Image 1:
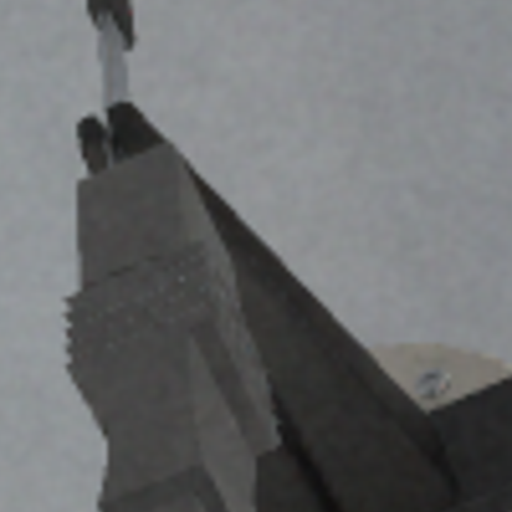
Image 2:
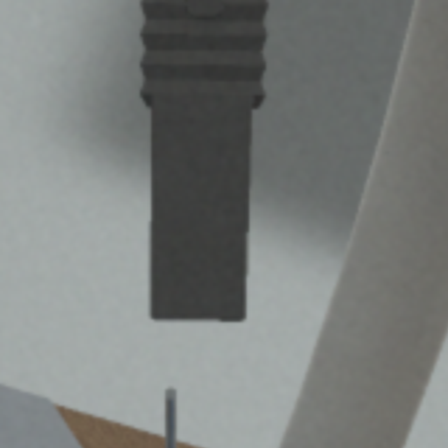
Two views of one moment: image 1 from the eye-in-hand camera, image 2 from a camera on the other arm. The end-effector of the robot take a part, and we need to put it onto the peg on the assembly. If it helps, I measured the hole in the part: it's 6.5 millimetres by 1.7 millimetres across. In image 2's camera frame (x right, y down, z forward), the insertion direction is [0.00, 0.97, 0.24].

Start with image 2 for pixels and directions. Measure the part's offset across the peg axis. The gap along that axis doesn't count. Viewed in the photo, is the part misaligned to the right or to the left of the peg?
Right
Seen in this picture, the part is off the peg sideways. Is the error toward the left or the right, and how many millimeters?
Toward the right, 3 mm
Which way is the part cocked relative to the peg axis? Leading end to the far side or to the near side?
Near side
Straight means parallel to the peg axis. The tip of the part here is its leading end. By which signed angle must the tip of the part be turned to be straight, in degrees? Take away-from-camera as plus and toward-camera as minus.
+2°
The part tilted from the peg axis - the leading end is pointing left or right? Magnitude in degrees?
Left, 1°
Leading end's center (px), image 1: (155, 225)
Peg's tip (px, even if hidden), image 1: (124, 196)
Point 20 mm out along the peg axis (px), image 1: (131, 289)
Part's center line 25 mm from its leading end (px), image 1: (168, 343)
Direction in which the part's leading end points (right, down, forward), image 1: [-0.07, -0.52, 0.85]
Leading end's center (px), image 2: (197, 313)
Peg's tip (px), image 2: (170, 393)
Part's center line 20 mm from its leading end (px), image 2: (201, 136)
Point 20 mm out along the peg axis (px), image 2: (170, 222)
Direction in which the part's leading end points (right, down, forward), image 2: [-0.02, 0.98, 0.20]
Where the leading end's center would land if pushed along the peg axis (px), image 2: (197, 393)
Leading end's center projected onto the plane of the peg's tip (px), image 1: (151, 183)
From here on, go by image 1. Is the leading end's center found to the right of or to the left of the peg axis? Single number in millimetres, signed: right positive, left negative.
3
